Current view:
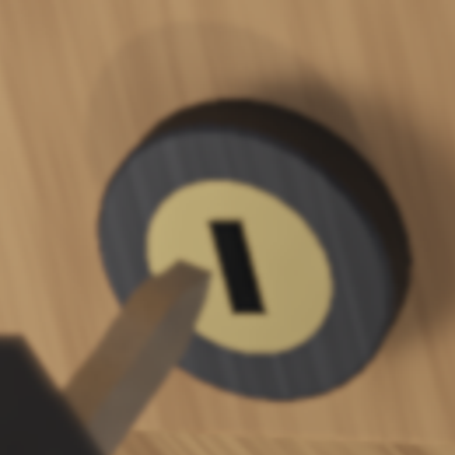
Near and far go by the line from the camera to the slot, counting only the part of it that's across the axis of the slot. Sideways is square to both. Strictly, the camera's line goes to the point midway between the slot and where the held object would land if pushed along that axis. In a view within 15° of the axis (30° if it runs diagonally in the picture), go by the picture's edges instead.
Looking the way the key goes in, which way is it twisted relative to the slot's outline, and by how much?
Clockwise, 25°

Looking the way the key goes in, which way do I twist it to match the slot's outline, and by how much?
Counterclockwise, 25°

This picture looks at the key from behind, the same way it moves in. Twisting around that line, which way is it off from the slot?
Clockwise.

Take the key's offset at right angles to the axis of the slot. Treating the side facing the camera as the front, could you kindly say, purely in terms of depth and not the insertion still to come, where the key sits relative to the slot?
In front of it
